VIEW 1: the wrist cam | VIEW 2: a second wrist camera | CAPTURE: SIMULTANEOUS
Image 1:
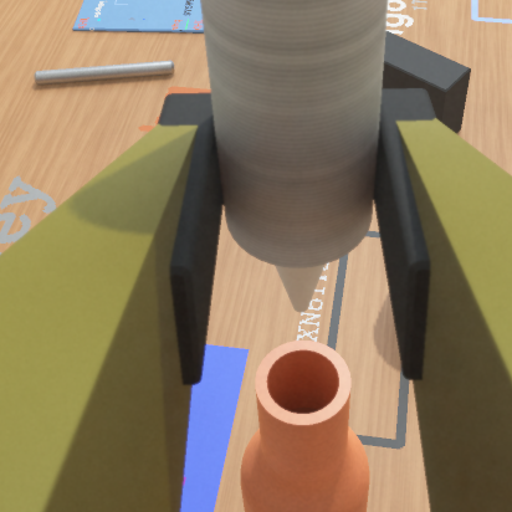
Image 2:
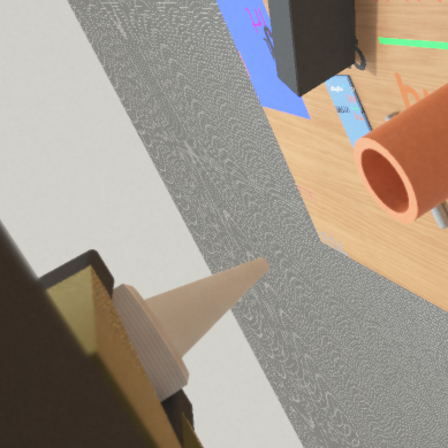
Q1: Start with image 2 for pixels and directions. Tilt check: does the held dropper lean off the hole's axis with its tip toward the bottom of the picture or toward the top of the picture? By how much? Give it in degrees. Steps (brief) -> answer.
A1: Tip at (265,262)
20 mm back along its center line: (147,338)
If it were straight, that would be at (147,338)
The difference has a component of 0.0 px toward the top of the picture
At about 7.12 px/mm, that's 0.0 / 7.12 = 0.0 mm
Its tail end leans asin(0.0 / 20) = 0° that way
Answer: 0°

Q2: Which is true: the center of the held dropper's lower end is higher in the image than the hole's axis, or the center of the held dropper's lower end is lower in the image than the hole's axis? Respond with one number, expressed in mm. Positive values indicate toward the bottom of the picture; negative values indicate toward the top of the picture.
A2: +0.7

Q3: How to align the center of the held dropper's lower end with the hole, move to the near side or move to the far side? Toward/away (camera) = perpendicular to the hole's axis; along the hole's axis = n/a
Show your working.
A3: Image 2: tip at (265,262), hole at (384,181)
Image 1: tip at (300,306), hole at (303,381)
Let g be the gap along the axis, d the offset away from image 2's camera, and s the offset downward in image 2
s ≈ 0.7 mm
In image 2 it looks 19.4 mm out along the axis: 0.92 g + 0.39 d = 19.4
In image 1 it looks 9.5 mm out along the axis: 0.51 g + 0.81 d - 0.29 s = 9.5
Solving: g = 21.8 mm, d = -1.8 mm
Answer: far side

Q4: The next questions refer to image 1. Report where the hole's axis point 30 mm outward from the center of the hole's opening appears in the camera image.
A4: (300,256)

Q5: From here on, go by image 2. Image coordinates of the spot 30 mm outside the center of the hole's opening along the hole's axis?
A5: (213,290)

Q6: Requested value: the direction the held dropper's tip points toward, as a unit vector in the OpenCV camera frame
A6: [0.84, -0.54, 0.08]

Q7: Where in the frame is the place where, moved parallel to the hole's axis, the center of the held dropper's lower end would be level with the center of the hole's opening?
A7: (390,182)

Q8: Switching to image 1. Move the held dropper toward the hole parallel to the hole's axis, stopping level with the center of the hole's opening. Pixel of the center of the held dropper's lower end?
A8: (302,391)
